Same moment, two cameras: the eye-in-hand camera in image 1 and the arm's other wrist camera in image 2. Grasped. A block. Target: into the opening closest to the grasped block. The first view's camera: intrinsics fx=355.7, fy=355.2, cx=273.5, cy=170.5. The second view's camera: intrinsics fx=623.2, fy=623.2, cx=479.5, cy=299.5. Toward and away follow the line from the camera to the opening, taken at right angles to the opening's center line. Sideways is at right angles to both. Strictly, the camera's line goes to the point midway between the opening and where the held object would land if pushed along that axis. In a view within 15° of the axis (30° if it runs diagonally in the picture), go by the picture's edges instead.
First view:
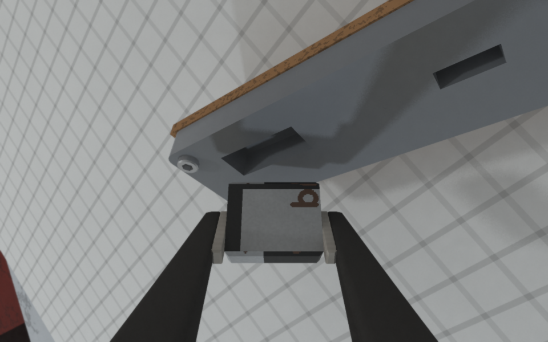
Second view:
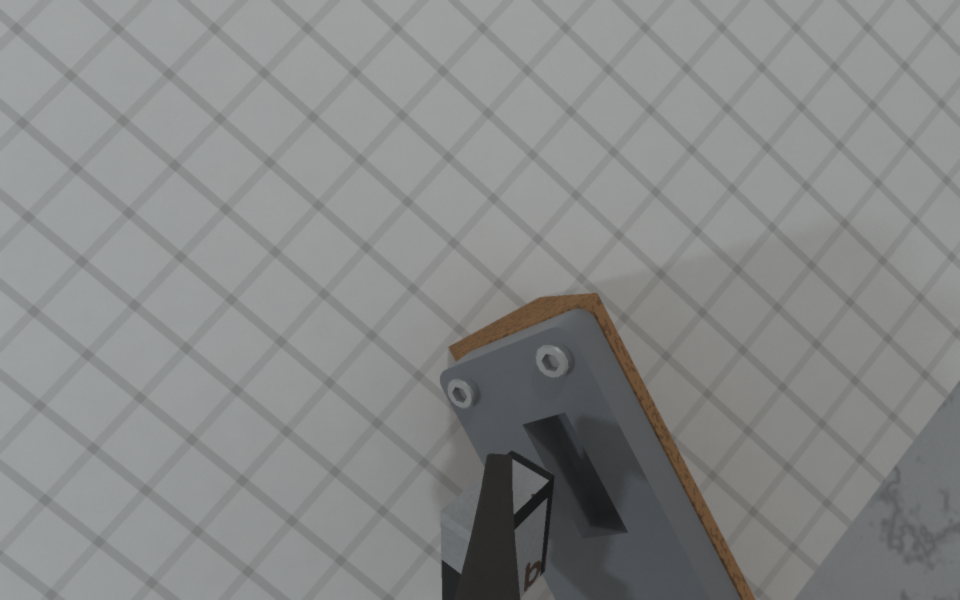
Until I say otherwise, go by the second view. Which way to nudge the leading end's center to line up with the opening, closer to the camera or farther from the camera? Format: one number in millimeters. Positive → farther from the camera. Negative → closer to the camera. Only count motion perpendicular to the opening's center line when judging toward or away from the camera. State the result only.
-5
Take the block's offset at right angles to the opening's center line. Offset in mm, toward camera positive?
-5 mm
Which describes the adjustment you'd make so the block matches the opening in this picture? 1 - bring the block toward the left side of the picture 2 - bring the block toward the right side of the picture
2
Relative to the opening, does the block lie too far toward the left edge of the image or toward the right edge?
It lies too far toward the left edge.
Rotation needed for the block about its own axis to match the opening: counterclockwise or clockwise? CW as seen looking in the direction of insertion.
Counterclockwise
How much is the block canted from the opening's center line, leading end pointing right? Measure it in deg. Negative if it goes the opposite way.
6
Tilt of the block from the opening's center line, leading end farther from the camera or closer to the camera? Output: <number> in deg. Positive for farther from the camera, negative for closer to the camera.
-8
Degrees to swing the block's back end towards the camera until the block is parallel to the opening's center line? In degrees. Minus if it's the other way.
8
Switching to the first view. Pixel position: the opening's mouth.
(265, 153)
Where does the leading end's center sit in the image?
(274, 187)
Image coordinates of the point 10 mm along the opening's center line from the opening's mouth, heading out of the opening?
(261, 181)
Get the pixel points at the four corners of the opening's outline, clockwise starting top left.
(220, 158), (291, 126), (312, 148), (243, 175)
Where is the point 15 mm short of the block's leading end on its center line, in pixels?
(274, 238)
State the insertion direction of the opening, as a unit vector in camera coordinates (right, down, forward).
[0.09, -0.81, 0.59]
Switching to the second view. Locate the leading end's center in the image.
(531, 509)
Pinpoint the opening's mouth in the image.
(574, 477)
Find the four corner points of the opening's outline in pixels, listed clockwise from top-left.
(522, 424), (565, 412), (628, 532), (582, 538)
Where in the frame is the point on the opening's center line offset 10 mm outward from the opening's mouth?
(551, 508)
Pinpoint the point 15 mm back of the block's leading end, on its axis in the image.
(480, 560)
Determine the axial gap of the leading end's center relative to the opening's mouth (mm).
9
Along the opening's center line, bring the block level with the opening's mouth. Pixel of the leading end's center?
(552, 482)
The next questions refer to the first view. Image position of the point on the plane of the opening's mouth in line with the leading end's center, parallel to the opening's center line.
(276, 162)
